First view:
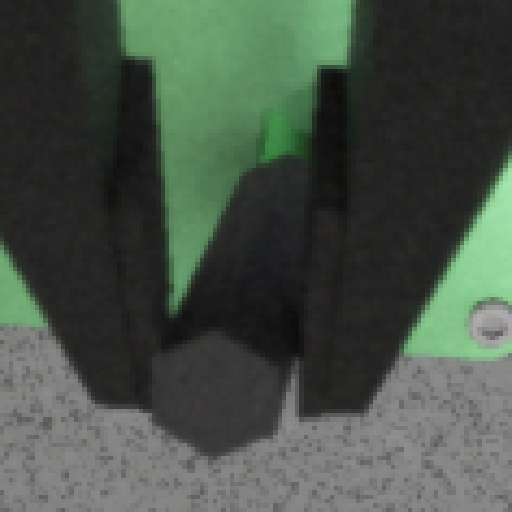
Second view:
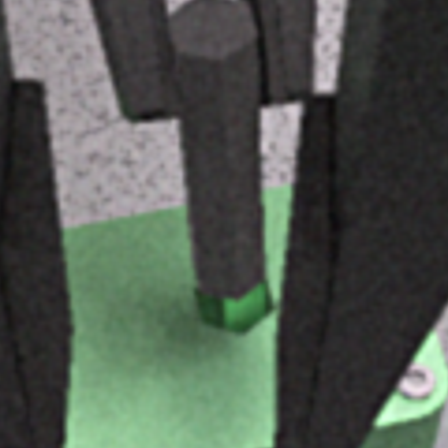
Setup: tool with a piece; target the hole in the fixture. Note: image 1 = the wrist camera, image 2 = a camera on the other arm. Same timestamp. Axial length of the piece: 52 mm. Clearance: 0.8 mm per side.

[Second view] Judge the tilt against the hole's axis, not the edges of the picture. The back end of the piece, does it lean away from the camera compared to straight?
Yes

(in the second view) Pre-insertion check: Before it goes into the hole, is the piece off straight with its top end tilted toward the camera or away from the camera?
Its top end is tilted 2° away from the camera.

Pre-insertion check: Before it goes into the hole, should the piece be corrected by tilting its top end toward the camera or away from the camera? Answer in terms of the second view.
Its top end should be tilted 2° toward the camera.

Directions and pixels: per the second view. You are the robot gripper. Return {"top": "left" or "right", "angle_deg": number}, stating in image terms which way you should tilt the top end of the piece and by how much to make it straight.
{"top": "right", "angle_deg": 2}

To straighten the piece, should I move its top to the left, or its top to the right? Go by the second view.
Top to the right

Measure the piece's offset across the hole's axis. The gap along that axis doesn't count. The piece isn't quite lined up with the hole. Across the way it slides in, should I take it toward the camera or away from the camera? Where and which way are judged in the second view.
away
